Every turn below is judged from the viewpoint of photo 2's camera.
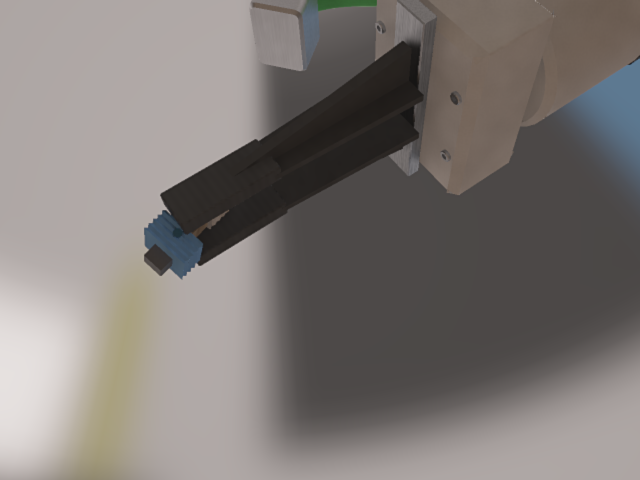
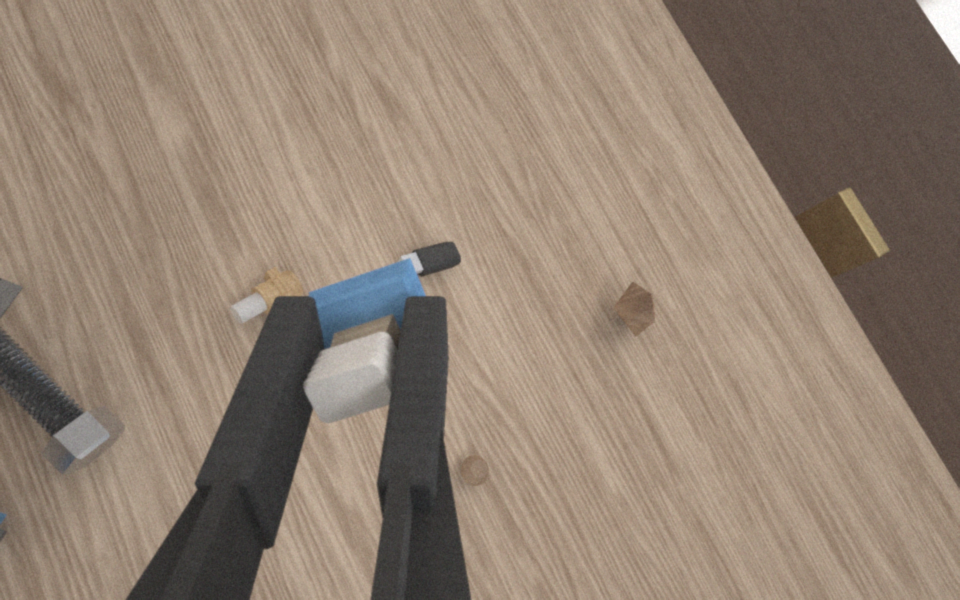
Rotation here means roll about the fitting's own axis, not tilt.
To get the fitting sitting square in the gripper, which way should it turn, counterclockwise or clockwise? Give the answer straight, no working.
Clockwise
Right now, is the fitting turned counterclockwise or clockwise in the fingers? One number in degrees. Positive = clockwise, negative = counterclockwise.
-19
